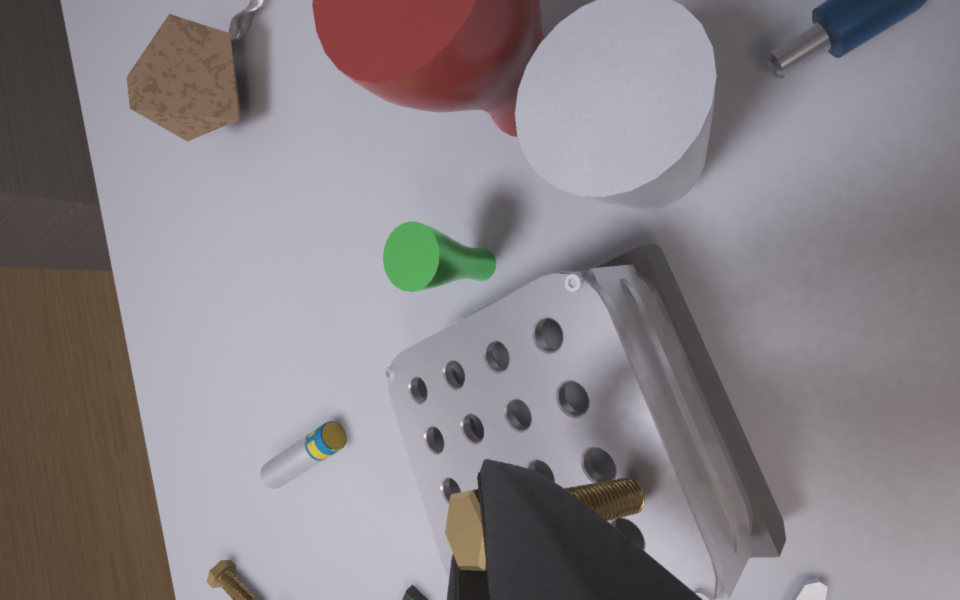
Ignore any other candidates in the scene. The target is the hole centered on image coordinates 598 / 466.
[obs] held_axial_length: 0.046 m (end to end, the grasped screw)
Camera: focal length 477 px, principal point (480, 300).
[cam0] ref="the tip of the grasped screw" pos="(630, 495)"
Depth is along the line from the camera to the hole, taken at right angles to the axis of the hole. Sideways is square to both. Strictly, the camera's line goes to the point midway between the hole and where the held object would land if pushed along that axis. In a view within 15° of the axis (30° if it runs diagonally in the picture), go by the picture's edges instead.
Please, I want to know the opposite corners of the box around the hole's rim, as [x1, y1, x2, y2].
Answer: [582, 448, 614, 484]
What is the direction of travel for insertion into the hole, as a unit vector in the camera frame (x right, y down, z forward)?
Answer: [0.66, -0.10, 0.74]
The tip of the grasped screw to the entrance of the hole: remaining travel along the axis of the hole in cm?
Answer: 0.29 cm
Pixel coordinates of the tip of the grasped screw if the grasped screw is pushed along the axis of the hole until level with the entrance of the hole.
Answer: (636, 490)
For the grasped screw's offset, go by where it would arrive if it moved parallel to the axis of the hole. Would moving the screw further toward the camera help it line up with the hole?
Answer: No
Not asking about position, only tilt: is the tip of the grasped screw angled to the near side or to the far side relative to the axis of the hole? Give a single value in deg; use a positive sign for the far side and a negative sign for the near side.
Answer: -1
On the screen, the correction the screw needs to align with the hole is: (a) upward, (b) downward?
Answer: (a) upward
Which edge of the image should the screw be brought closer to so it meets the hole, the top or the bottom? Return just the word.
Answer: top
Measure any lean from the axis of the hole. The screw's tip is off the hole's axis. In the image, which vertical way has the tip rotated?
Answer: Down
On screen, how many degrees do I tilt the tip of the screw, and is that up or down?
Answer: 17°, up
